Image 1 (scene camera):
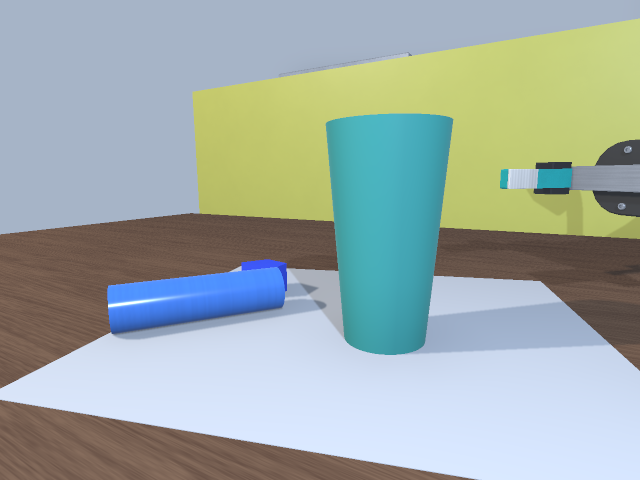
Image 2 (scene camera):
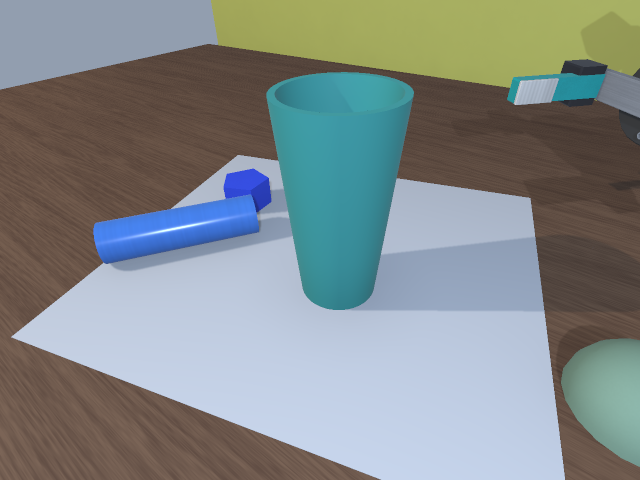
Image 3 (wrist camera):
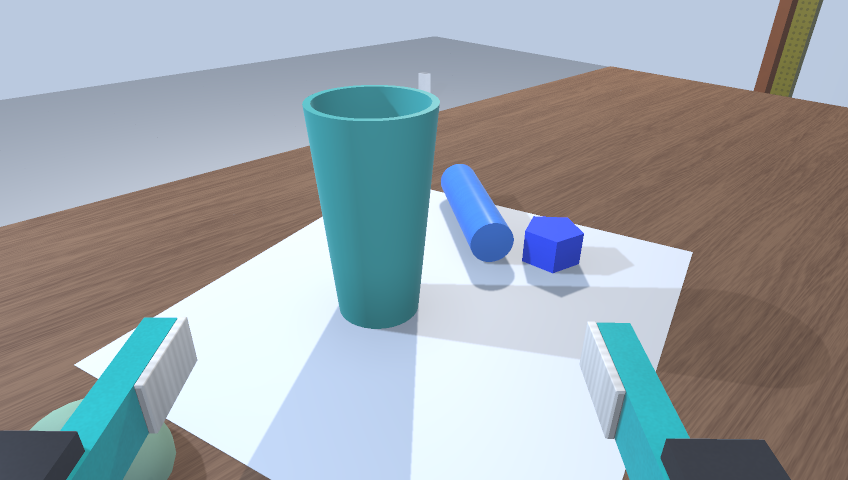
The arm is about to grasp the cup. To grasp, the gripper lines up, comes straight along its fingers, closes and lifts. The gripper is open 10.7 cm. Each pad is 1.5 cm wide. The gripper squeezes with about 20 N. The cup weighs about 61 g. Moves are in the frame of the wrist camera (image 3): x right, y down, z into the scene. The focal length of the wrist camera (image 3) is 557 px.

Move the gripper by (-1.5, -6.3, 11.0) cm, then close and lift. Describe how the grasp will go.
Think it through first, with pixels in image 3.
Open fingertips: (258, 163) and (485, 166)
Their height above the table: 8.6 cm
Way in: clear.
The fingers overlap it by 2.2 cm from their tips.
Width at the pads: 5.5 cm
Once gripped, the pads press on it about 10° from head-on.
Weight: about 61 g
Center of mass: (375, 213)
The pads can hold that.
Answer: It's held firmly, and lifts cleanly.
